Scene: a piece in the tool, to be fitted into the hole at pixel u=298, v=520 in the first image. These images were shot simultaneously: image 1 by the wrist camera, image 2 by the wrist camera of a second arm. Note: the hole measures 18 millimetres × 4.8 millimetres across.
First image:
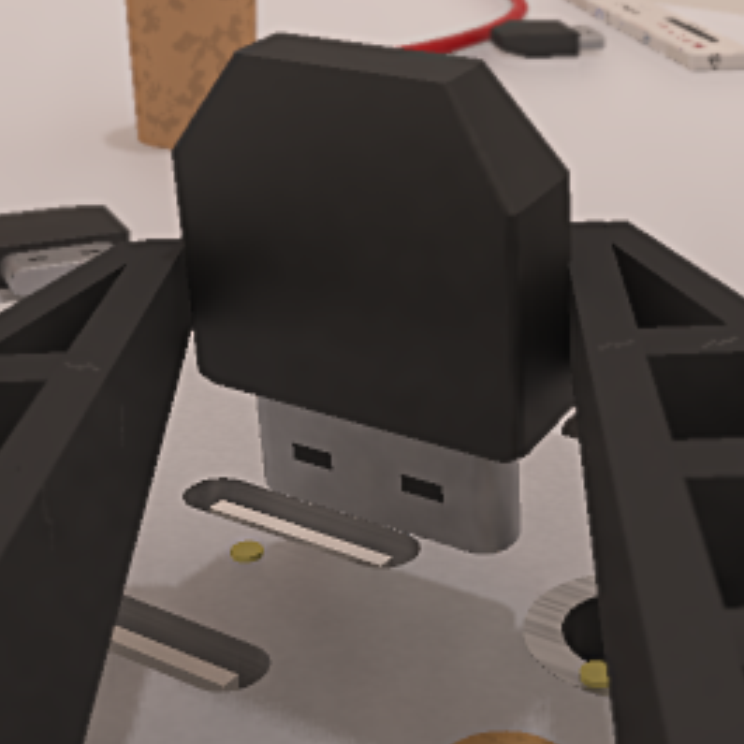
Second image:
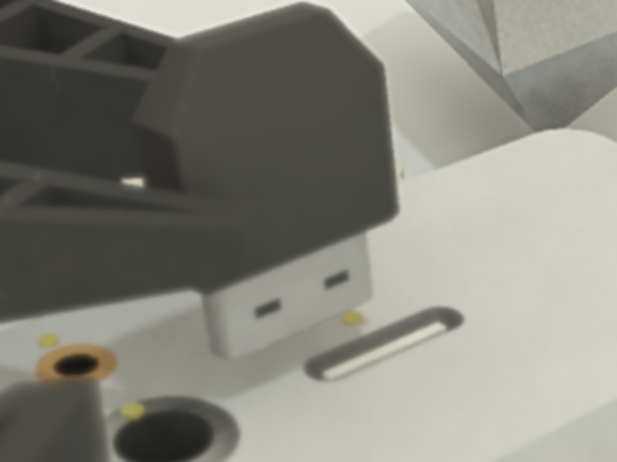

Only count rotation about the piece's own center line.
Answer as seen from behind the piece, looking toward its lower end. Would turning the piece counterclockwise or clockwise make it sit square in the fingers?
counterclockwise
